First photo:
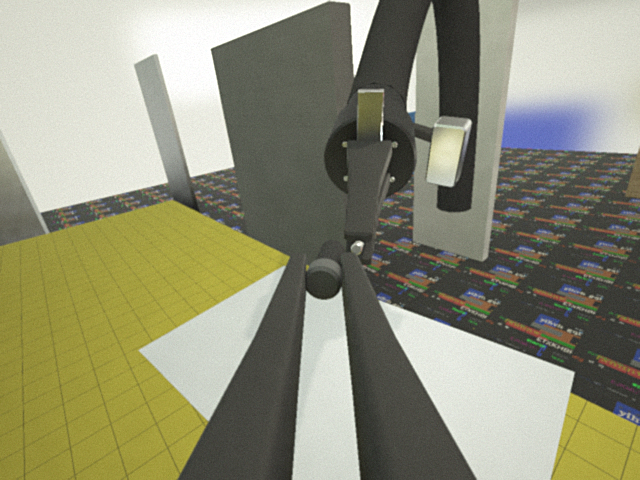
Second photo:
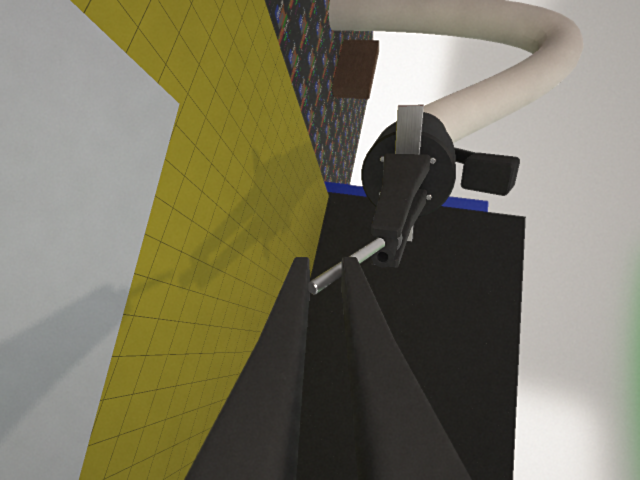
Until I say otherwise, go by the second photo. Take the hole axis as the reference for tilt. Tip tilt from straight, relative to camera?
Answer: 7° toward the camera.

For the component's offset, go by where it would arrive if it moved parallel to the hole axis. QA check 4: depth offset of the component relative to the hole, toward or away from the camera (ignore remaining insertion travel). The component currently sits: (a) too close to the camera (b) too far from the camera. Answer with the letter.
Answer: a

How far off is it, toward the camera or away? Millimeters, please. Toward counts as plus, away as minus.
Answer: +10.5 mm

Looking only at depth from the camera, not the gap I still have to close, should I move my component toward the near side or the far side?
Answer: Toward the far side.

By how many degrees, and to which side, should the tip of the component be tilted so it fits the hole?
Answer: 18° to the left

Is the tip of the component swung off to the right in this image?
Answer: Yes.

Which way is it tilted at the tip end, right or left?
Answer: right
